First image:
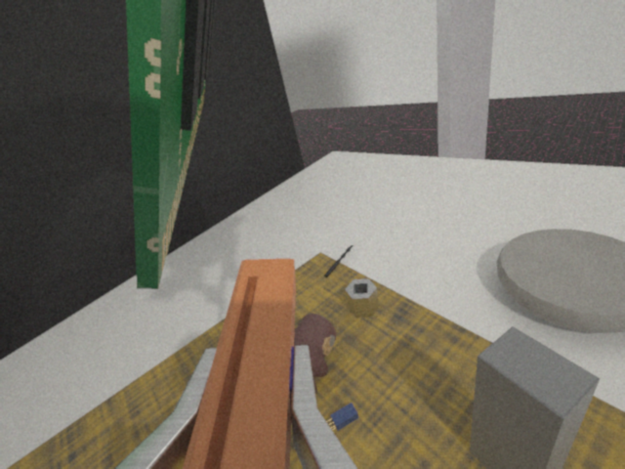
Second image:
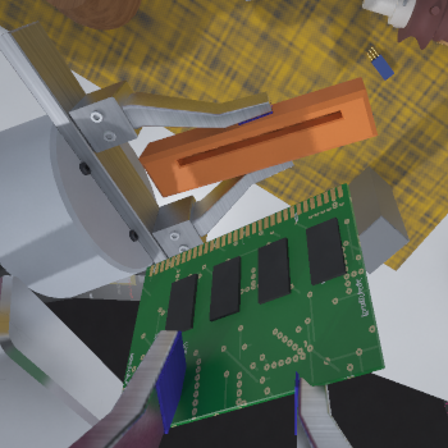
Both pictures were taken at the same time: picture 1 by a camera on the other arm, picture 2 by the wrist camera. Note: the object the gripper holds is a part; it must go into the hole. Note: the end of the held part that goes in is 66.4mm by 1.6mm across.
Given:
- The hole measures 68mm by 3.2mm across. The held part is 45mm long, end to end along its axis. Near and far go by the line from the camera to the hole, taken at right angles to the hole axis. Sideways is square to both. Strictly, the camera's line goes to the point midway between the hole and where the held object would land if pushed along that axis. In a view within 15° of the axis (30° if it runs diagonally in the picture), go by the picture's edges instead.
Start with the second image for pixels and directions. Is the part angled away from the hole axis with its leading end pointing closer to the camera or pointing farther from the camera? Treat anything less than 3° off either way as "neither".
closer
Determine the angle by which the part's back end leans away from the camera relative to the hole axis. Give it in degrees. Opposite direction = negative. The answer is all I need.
14
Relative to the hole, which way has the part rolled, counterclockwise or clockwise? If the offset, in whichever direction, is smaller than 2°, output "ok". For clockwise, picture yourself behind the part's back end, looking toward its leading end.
counterclockwise
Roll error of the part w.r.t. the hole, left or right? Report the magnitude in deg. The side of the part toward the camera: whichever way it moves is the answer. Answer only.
left, 12°
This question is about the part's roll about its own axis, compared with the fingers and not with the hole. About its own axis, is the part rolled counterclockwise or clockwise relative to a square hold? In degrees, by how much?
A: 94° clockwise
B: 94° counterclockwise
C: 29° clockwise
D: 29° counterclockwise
D
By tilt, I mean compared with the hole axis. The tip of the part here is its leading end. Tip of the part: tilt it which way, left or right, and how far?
7° to the right
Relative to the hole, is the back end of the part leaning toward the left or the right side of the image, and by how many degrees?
Toward the right side, 7 degrees
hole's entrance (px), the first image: (234, 359)
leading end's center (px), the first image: (187, 149)
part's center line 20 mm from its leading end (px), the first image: (195, 8)
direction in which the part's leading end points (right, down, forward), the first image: [-0.25, 0.83, 0.50]
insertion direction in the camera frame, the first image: [0.02, 0.86, 0.51]
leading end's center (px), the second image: (239, 229)
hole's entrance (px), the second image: (257, 139)
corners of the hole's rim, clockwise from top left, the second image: (176, 160), (340, 110), (343, 118), (179, 167)
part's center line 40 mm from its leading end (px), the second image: (235, 381)
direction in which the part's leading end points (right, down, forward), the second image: [-0.11, -0.74, 0.66]
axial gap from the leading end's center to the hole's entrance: 54.8 mm
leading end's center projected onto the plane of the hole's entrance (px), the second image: (257, 140)
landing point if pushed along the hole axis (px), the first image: (234, 360)
